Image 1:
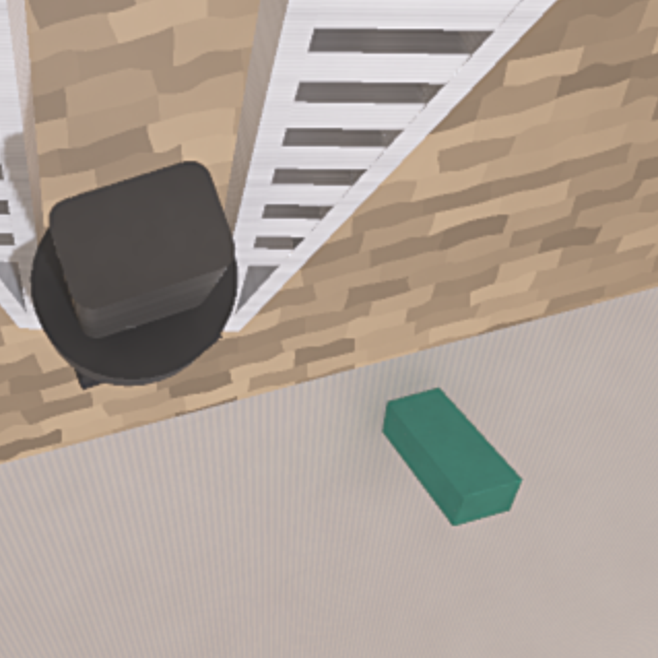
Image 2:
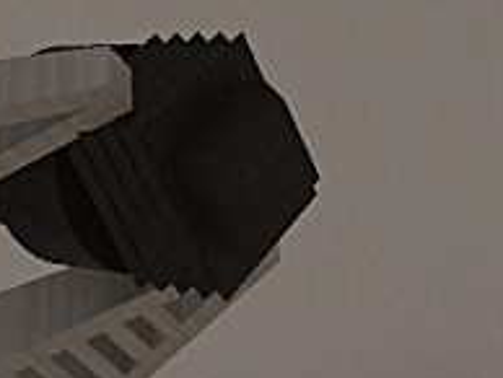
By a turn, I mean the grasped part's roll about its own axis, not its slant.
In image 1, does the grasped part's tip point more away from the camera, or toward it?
Away

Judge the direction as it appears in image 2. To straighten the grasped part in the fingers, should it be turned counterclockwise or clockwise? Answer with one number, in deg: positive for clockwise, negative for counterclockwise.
-19
